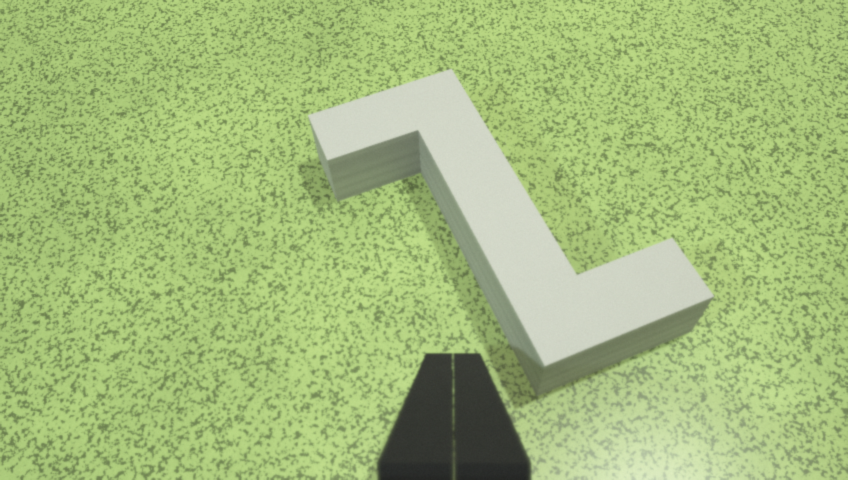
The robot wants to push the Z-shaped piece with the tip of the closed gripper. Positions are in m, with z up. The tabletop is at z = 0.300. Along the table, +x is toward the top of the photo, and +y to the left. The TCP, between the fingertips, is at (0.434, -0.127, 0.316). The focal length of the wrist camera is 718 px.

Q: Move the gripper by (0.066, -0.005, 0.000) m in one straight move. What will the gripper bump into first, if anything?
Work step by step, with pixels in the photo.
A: Path of the gripper's tip: (453, 361) to (466, 151)
Height above the table: 0.016 m to 0.016 m
After 0.028 m, a finger hits the Z-shaped piece at (483, 254).
Answer: The Z-shaped piece
